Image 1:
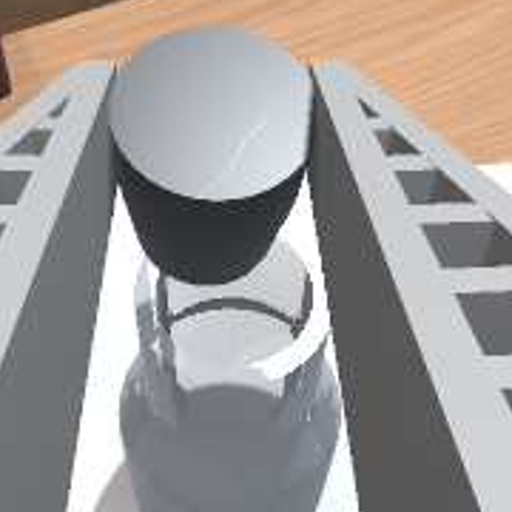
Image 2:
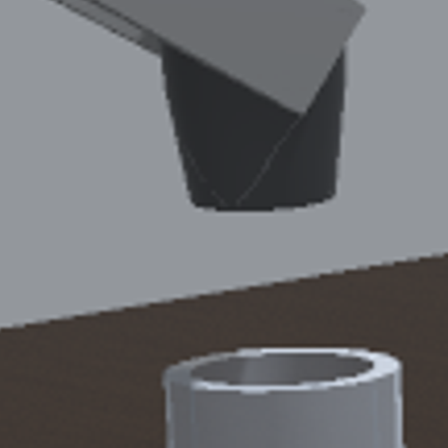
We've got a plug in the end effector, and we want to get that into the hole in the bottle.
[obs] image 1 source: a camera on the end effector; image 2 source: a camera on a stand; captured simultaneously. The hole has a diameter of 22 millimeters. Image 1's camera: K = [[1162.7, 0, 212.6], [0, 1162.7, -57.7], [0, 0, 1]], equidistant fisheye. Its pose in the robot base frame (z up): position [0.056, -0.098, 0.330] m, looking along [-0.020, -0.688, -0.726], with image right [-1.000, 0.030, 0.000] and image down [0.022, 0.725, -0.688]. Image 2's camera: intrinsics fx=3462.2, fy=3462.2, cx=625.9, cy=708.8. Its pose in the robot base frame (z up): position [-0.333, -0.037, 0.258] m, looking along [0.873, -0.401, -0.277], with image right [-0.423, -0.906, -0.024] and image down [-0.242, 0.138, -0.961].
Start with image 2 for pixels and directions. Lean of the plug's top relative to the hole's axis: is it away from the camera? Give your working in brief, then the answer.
If it were straight, the plug would be seen about 82° from end-on
It's seen about 80° from end-on
Its top leans 82 - 80 = 2° toward the camera, so its bottom points away from the camera
Final answer: No
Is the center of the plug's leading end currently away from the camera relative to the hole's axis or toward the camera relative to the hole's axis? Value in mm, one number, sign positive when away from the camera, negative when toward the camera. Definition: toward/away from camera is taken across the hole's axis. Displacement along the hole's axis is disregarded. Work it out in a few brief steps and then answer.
Image 2: bottom at (263, 197), hole at (282, 368)
Image 1: bottom at (205, 224), hole at (234, 293)
Let g be the gap along the axis, d the offset away from image 2's camera, and s the offset to the right in image 2
s ≈ -1.2 mm
In image 2 it looks 20.1 mm out along the axis: 0.98 g + 0.18 d = 20.1
In image 1 it looks -3.9 mm across the axis (right is positive): -0.97 d + 0.26 s = -3.9
Solving: g = 19.8 mm, d = 3.7 mm
Final answer: 3.7
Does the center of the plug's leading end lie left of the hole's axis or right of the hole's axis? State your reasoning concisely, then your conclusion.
Bottom at (263, 197), hole at (282, 368)
Gap along the axis ≈ 19.7 mm
Pushed straight in, it lands at (271, 363)
Its miss has a component of 10.2 px left
Scale that way ≈ 8.47 px/mm
Offset = 10.2 / 8.47 = 1.2 mm
Final answer: Left
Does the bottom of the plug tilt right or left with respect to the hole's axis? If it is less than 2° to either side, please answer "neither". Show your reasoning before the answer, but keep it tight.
Bottom at (263, 197)
10 mm back along its center line: (257, 112)
If it were straight, that would be at (258, 111)
The difference has a component of 1.2 px left
At about 8.61 px/mm, that's 1.2 / 8.61 = 0.1 mm
Its top leans asin(0.1 / 10) = 1° that way, so its bottom points right
Final answer: neither
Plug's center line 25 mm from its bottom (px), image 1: (214, 114)
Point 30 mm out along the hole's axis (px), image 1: (238, 180)
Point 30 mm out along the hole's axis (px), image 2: (269, 112)
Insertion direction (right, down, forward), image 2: [0.02, 0.96, 0.28]
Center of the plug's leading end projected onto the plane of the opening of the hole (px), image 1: (205, 293)
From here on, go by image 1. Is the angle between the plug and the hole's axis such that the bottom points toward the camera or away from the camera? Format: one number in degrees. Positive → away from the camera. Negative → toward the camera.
2
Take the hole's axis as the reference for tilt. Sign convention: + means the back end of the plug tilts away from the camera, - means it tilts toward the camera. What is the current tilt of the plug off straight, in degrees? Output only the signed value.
-2
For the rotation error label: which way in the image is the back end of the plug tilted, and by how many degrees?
Right, 3°
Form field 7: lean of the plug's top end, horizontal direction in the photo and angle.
Right, 3°
